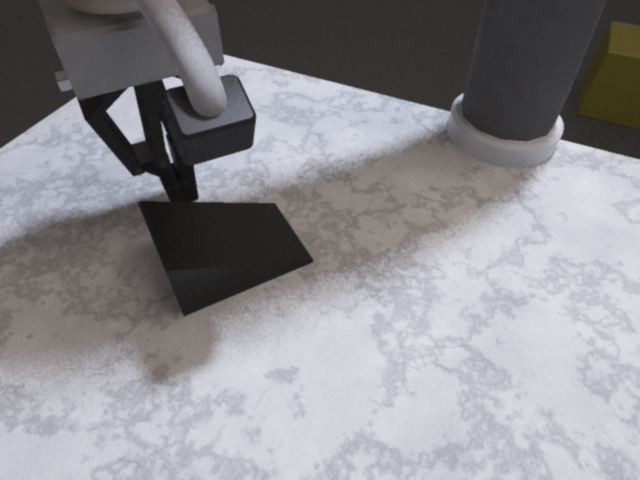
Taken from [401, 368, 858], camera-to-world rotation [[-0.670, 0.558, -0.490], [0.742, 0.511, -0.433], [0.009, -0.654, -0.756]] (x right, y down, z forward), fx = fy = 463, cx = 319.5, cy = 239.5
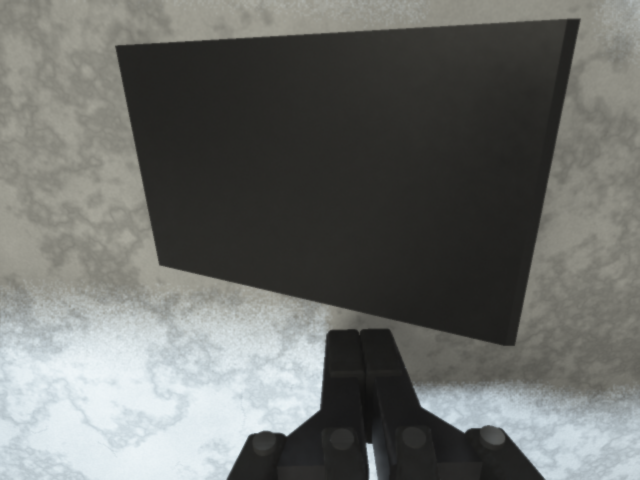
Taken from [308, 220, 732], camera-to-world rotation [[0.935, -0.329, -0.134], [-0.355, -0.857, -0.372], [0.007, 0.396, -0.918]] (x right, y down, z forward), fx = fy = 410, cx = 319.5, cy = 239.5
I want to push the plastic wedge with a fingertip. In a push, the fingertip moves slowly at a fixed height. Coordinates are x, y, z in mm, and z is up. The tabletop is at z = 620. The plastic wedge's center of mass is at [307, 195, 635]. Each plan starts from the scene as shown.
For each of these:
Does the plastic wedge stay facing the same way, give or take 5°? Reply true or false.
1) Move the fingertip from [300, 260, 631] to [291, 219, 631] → false
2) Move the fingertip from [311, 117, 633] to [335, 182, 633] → false
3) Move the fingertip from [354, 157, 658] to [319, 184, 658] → true
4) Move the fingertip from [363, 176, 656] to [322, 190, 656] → true
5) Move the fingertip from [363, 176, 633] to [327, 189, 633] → true
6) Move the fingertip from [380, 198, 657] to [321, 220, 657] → false
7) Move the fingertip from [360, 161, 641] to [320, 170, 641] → false
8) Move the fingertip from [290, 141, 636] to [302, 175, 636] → true
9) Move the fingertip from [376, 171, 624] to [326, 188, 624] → true
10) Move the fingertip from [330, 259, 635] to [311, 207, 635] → true
